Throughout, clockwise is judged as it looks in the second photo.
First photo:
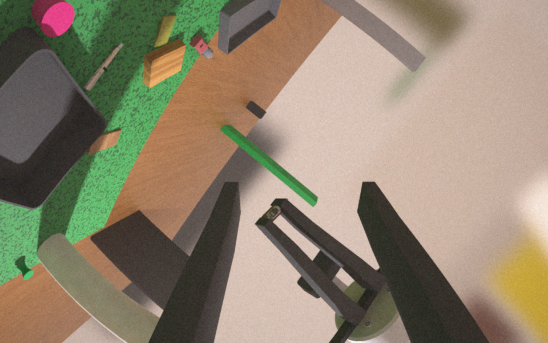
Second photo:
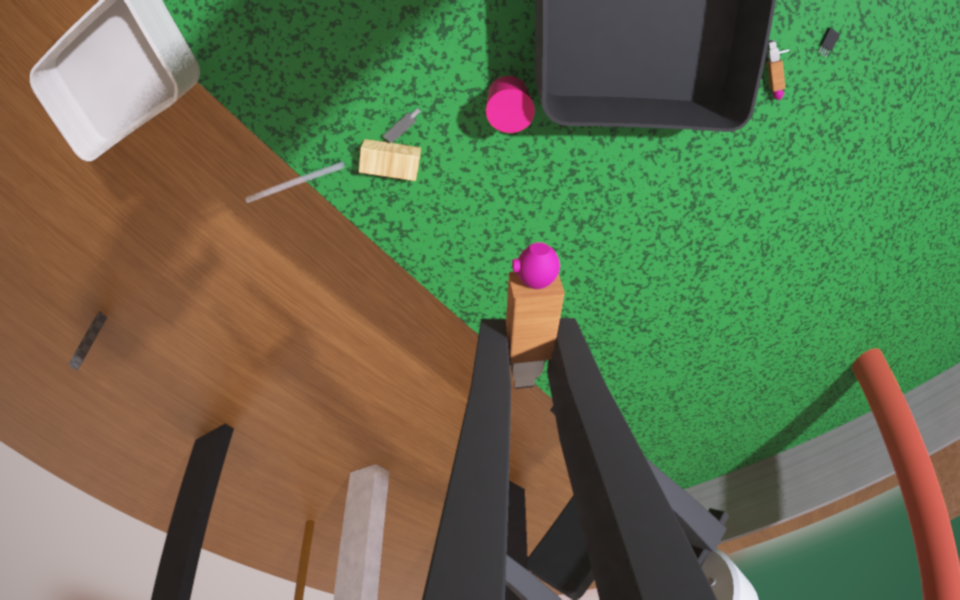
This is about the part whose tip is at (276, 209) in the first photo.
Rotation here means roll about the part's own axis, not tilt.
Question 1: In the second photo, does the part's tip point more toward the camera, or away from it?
Away

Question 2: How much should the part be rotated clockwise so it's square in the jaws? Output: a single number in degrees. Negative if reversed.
7
